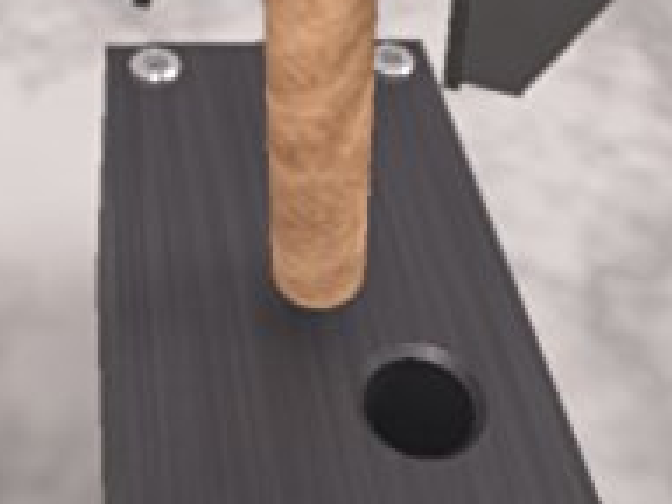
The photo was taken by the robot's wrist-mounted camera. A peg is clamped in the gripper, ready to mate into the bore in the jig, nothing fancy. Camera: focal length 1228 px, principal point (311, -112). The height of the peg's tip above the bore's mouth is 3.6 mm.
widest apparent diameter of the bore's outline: 116 px
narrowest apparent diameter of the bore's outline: 95 px
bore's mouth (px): (420, 398)
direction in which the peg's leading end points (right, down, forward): [0.00, 0.76, 0.65]
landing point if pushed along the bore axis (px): (314, 295)
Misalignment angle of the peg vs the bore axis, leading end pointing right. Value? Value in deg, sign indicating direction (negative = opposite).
5
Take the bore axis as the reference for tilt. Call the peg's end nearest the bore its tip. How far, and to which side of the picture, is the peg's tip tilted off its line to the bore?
5° to the right
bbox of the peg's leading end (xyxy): [280, 236, 357, 305]
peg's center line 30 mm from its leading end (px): (320, 56)
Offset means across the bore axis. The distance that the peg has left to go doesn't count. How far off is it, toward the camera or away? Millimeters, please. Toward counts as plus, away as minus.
-8 mm
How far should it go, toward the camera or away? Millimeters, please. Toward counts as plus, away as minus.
+8 mm
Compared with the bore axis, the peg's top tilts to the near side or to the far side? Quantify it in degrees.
near side, 10 deg
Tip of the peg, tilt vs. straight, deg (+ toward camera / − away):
-10°
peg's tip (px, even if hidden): (318, 270)
